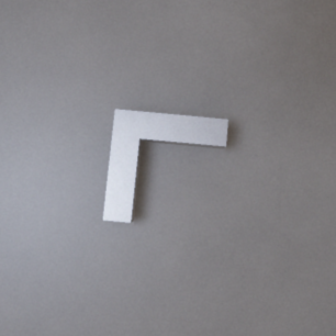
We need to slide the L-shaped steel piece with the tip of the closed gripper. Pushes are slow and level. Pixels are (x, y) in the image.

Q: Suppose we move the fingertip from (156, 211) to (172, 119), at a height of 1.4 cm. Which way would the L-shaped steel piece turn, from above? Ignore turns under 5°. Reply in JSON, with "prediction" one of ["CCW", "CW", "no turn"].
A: {"prediction": "CCW"}
